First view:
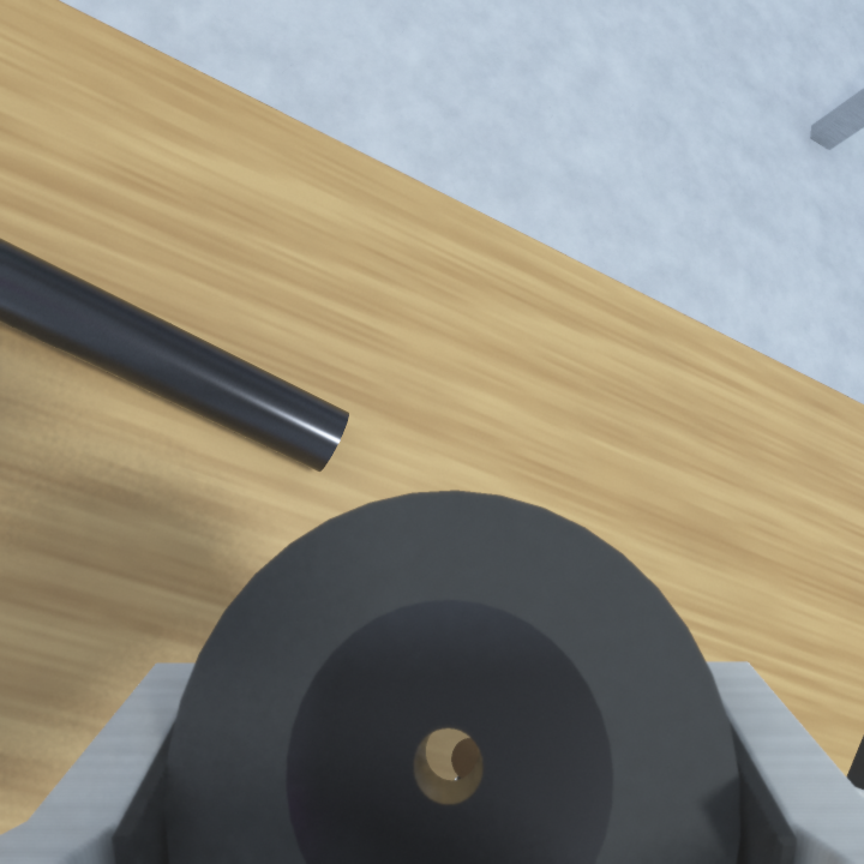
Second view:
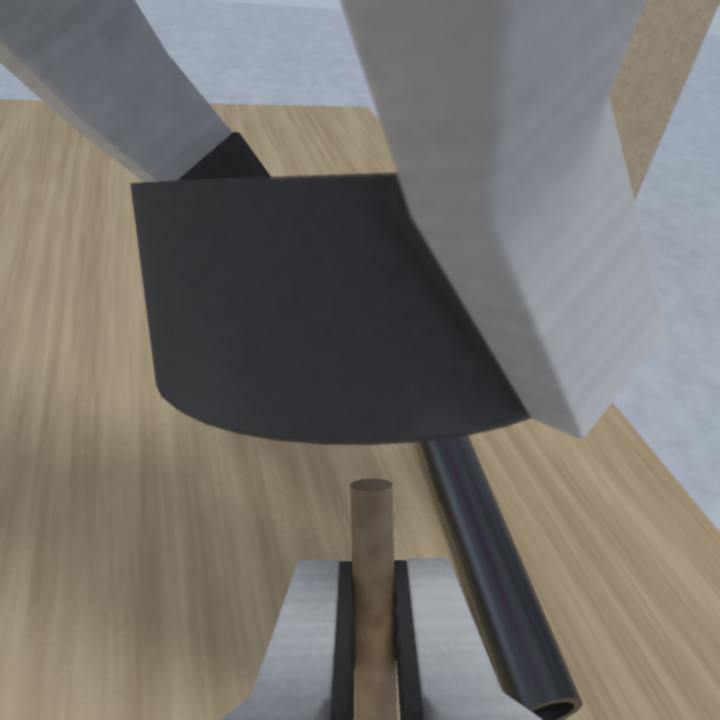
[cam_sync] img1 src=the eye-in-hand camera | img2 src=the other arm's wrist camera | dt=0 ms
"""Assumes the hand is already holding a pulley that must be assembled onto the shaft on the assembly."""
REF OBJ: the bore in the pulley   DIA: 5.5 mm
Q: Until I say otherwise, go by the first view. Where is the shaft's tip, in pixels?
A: [471, 759]
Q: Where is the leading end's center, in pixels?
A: [452, 751]
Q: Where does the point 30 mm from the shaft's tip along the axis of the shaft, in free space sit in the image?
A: [422, 745]
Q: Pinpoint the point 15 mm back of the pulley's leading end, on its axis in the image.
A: [449, 761]
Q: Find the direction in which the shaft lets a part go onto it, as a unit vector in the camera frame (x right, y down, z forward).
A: [0.18, 0.43, 0.89]
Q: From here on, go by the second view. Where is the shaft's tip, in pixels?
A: [371, 484]
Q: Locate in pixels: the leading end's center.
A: [369, 364]
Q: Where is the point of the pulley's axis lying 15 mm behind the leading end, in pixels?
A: [366, 226]
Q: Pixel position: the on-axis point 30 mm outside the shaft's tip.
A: [364, 211]
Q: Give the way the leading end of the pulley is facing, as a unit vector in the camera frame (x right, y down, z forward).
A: [0.03, 0.96, 0.28]
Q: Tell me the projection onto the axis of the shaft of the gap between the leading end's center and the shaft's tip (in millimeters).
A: 13.5 mm
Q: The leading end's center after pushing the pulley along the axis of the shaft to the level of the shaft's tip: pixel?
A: [372, 483]
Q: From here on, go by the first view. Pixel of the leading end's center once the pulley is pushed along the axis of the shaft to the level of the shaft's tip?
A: [469, 756]
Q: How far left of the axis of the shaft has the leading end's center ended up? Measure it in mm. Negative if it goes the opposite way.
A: 0.1
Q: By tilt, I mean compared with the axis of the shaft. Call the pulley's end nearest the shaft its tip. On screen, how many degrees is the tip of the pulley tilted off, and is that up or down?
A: 6°, up
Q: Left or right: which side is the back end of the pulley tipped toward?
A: Right
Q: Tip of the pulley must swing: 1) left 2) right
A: 2
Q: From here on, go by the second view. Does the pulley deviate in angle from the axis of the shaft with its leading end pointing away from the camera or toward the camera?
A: Away
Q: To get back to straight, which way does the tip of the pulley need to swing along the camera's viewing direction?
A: Toward the camera
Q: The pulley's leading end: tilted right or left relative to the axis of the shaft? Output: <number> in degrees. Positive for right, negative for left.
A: 0
